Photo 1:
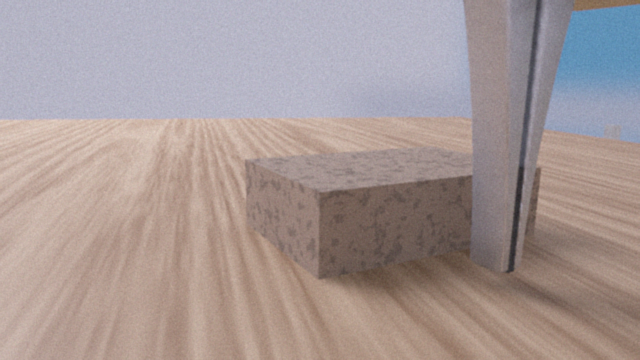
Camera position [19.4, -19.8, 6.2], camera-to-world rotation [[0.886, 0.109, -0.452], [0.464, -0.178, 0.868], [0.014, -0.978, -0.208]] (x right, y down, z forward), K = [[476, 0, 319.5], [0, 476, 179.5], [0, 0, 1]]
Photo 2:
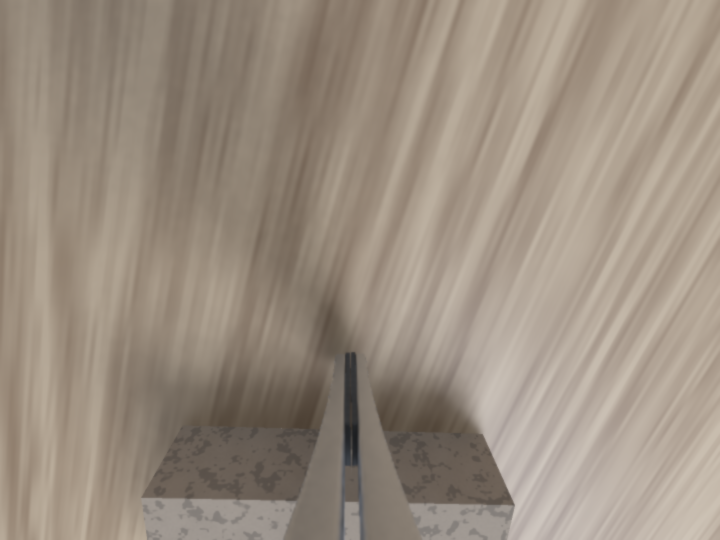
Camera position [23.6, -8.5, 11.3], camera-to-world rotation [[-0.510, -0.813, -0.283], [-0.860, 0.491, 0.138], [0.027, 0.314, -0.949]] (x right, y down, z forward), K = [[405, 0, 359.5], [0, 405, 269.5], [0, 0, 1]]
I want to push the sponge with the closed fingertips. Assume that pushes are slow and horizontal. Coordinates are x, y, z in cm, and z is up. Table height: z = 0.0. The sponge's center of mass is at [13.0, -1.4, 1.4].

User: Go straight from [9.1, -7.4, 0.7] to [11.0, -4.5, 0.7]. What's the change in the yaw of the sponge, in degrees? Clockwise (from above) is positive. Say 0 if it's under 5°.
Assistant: 0
